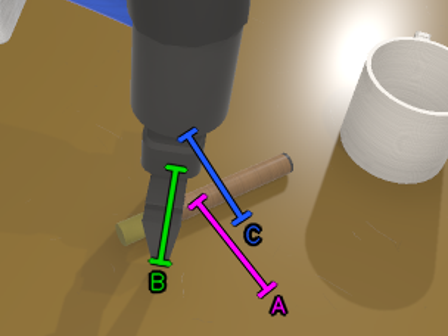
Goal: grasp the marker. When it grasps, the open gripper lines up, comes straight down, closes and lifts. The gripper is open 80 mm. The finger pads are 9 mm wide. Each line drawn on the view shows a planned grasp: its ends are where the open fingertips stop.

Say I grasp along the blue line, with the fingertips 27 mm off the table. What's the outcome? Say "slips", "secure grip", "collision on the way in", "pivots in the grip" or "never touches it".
never touches it
